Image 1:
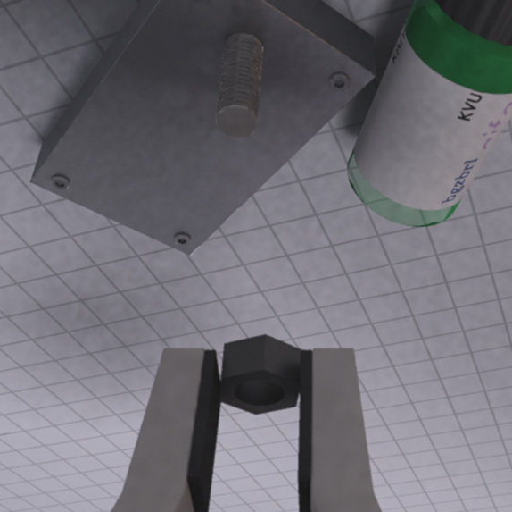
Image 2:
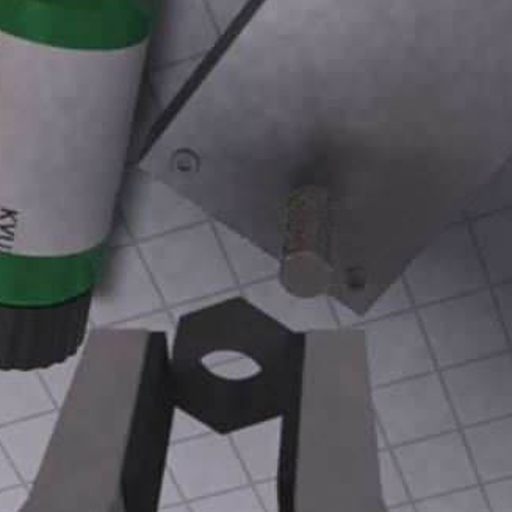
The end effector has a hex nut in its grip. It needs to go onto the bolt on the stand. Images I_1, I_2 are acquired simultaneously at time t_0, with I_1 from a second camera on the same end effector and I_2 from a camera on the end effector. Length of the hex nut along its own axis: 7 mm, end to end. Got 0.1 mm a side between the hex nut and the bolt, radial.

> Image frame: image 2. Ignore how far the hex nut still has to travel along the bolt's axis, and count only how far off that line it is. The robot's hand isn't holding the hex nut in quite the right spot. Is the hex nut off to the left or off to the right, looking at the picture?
It's off to the left.
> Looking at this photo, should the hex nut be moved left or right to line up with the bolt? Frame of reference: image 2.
It should be moved right.
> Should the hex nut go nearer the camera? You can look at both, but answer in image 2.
No
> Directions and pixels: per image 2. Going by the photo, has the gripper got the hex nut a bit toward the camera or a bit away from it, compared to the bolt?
A bit toward the camera, 13.4 mm.
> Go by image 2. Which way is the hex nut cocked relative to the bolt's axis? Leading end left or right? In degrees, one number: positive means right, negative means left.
0
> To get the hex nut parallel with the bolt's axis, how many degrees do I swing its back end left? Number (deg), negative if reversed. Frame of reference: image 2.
0
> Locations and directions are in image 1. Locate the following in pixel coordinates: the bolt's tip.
(236, 122)
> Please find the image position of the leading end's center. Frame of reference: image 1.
(261, 357)
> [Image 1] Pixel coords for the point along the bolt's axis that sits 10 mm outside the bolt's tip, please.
(232, 160)
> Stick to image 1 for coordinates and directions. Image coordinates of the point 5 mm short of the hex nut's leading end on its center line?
(260, 383)
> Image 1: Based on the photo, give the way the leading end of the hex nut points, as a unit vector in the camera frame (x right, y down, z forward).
[0.00, -0.78, 0.62]
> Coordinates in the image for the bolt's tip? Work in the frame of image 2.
(305, 277)
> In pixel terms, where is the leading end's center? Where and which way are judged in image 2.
(233, 349)
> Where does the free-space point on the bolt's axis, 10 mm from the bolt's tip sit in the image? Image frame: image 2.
(301, 312)
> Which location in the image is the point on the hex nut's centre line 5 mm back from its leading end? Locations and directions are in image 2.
(229, 373)
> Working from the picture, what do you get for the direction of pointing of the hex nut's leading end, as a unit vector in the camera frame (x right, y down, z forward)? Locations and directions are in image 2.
[0.00, -0.54, 0.84]
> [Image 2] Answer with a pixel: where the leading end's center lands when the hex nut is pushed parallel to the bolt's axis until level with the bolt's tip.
(260, 187)
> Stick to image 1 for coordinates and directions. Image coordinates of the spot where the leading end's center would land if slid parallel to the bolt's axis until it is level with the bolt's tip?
(271, 178)
